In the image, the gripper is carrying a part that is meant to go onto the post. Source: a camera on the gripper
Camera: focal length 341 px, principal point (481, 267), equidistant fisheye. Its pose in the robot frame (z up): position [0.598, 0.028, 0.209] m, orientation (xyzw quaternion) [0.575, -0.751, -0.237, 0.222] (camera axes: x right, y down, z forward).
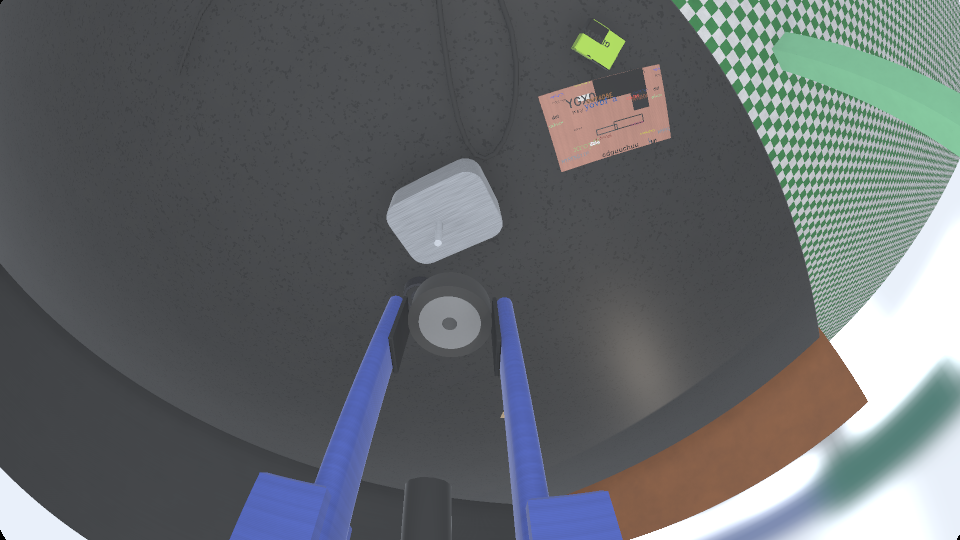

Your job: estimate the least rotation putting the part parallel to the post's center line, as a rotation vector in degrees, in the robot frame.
[-1, -15, 0]
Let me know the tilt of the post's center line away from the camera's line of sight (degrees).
34
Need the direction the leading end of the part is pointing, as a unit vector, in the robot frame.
[-0.26, 0.02, -0.97]
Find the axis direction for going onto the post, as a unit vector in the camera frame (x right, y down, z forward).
[-0.06, -0.61, 0.79]
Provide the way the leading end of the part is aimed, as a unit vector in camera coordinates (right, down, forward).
[-0.02, -0.39, 0.92]
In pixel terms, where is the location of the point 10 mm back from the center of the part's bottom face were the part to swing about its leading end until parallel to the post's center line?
(451, 323)
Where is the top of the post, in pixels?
(437, 243)
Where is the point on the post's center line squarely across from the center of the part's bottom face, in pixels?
(433, 309)
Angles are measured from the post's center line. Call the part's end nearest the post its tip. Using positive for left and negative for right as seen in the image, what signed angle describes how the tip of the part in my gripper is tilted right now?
-4°
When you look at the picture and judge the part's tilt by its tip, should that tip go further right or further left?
The tip should go further left.
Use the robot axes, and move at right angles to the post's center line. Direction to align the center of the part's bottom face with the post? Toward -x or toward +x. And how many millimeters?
1 mm +x
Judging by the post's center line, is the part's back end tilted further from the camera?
no
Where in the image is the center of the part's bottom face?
(451, 307)
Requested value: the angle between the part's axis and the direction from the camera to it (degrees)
30
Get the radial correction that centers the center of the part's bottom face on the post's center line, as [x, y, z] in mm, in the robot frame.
[0.9, 8.2, 0.0]
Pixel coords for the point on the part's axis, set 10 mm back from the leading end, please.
(450, 318)
